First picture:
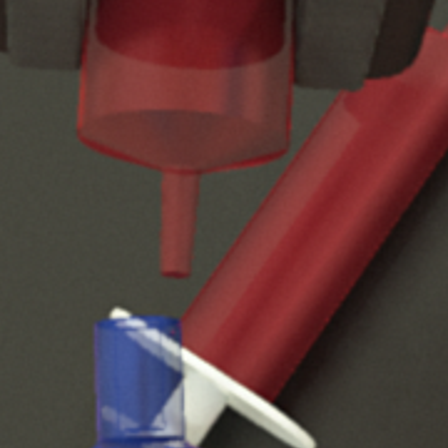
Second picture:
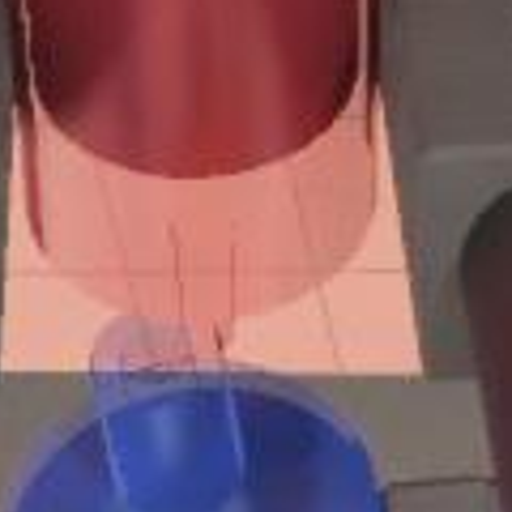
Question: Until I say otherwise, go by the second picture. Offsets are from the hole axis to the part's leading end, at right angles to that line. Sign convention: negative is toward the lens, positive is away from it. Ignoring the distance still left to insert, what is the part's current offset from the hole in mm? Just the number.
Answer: -3.3

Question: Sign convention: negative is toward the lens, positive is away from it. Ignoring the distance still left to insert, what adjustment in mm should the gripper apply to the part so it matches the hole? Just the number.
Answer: 3.3

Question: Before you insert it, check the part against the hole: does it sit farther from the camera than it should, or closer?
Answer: Closer

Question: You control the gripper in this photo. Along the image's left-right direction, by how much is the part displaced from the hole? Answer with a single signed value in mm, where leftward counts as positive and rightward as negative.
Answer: -3.4 mm

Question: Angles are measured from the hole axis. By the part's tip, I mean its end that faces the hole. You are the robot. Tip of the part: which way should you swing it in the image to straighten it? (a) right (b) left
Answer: a

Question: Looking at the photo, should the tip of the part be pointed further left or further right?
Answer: It should be pointed further right.
